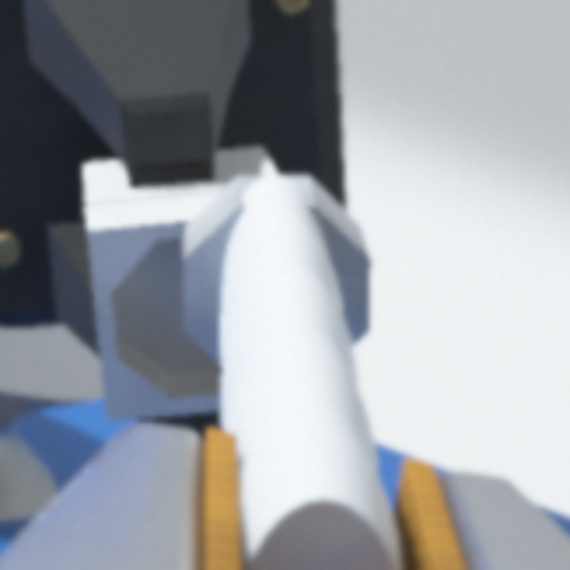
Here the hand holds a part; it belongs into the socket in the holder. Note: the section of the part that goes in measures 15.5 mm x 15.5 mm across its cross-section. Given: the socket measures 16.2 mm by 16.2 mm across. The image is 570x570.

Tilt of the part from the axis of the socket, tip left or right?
Right

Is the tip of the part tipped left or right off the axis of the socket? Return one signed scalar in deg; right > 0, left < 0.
+6

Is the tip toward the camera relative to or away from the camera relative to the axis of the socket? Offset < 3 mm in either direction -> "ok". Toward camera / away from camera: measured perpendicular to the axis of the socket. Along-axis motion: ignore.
Toward

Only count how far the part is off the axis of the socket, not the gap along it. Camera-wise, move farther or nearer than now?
Farther

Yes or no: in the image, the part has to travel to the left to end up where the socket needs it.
Yes

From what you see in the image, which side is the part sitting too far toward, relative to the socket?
The right

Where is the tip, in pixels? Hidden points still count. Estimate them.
[272, 256]

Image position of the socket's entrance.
[199, 317]

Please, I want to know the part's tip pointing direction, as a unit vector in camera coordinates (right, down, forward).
[0.06, -0.24, 0.97]

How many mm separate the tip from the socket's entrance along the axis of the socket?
6.3 mm
